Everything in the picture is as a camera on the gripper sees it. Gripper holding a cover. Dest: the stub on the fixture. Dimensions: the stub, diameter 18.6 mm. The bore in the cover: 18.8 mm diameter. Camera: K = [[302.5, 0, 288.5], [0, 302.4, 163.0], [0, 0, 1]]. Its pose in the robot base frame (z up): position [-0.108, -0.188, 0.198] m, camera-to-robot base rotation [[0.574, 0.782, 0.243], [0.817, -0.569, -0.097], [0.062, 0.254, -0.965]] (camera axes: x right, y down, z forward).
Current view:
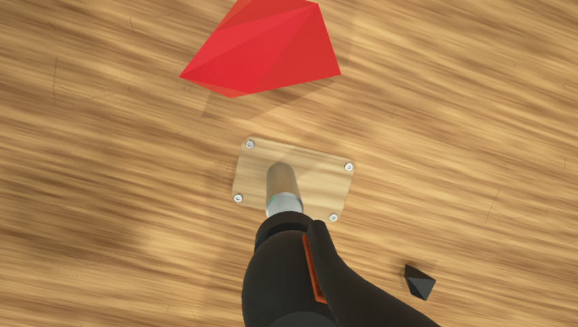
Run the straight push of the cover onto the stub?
Yes. It's lined up and straight, so push it straight on.
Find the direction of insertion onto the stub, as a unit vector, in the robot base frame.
[0.00, 0.00, -1.00]
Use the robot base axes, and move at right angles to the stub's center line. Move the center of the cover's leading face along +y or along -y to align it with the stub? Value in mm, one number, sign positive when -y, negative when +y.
0.1
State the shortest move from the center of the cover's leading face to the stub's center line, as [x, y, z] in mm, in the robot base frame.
[0.0, -0.1, 0.0]
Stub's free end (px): (284, 211)
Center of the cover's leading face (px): (288, 241)
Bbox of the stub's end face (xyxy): [268, 195, 301, 226]
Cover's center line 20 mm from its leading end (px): (292, 273)
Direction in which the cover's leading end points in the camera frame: [-0.06, -0.26, 0.96]
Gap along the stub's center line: 29.5 mm
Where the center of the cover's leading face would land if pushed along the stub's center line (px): (285, 210)
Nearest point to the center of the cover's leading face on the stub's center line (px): (288, 242)
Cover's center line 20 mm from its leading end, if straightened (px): (292, 272)
